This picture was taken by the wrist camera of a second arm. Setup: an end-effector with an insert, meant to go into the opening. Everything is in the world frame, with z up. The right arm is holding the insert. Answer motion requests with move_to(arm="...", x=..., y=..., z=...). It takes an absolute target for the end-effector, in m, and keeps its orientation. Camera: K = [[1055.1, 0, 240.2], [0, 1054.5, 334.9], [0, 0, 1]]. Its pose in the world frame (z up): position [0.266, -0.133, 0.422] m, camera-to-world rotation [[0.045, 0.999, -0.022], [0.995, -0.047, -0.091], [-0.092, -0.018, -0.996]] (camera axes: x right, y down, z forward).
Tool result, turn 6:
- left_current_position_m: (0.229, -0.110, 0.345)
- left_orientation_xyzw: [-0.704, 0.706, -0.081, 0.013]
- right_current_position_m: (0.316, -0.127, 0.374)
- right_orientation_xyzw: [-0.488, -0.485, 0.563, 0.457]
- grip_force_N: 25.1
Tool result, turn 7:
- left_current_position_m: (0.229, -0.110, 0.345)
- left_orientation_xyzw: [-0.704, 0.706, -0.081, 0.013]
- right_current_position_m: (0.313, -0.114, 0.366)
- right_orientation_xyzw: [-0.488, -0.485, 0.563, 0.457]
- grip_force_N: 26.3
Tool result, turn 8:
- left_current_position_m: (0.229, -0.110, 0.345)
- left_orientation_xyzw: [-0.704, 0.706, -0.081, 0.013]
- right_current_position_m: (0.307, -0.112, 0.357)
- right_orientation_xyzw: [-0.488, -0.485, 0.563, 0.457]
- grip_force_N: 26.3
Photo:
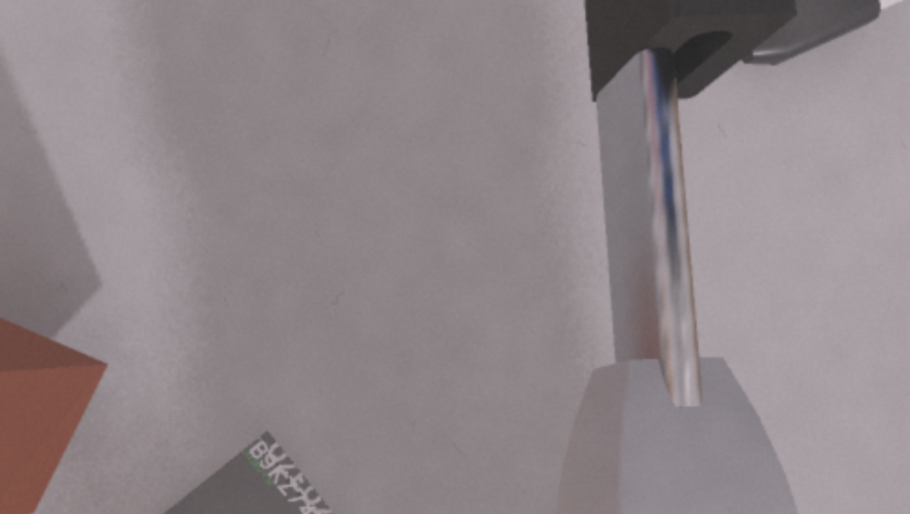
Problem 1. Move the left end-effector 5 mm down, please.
move_to(arm="left", x=0.229, y=-0.110, z=0.340)

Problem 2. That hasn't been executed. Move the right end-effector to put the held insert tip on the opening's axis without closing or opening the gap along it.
move_to(arm="right", x=0.307, y=-0.109, z=0.358)

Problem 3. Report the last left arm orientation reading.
[-0.704, 0.706, -0.081, 0.013]
